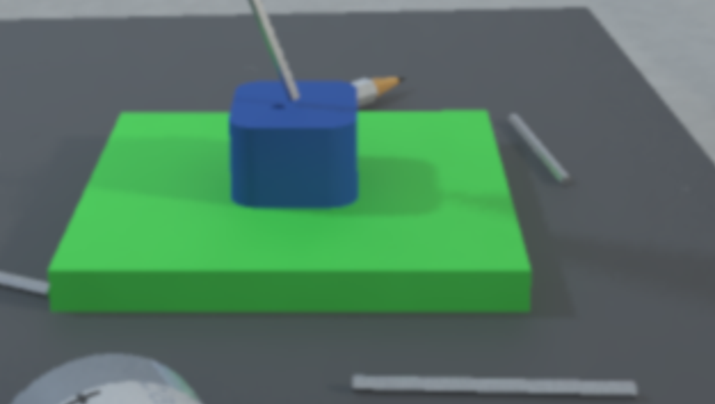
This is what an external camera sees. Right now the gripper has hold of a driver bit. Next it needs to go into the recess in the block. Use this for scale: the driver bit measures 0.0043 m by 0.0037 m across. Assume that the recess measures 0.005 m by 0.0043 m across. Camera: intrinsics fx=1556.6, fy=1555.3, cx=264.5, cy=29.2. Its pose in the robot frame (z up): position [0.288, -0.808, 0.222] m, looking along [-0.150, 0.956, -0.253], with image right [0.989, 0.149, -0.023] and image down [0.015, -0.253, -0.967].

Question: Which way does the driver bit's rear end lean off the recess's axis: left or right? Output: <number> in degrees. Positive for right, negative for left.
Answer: -20

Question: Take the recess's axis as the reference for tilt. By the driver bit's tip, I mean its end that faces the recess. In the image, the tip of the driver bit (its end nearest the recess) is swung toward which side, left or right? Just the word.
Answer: right

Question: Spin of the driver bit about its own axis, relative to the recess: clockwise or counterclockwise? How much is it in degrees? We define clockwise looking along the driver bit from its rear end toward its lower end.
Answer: Hard to tell from this view: somewhere between 25° clockwise and 56° counterclockwise. A closer look or another angle would help.

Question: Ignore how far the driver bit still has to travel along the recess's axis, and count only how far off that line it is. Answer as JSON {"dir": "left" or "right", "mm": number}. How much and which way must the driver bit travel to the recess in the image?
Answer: {"dir": "left", "mm": 5.3}

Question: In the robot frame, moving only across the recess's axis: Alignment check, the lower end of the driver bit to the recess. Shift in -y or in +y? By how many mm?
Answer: Unclear from this view: somewhere between 7.0 mm -y and 3.0 mm +y. I'd look again from closer, or from another side.

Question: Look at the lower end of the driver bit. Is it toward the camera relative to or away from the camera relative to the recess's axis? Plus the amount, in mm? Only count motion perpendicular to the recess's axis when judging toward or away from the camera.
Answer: Can't tell exactly from this view: probably between 3.0 mm toward and 8.0 mm away. A closer look or another angle would help.

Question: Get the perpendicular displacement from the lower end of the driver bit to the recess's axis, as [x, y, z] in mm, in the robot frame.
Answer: [-5.0, -2.4, 0.0]

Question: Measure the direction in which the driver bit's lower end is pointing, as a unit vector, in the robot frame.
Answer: [0.35, 0.01, -0.94]

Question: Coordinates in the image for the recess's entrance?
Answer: (278, 106)

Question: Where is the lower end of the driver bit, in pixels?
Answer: (294, 99)

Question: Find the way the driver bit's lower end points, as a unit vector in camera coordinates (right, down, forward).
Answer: [0.37, 0.91, 0.20]

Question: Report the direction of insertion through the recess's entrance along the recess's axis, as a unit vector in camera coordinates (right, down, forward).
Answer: [0.02, 0.97, 0.25]

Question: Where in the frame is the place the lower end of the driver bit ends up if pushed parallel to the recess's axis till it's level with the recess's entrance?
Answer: (294, 104)
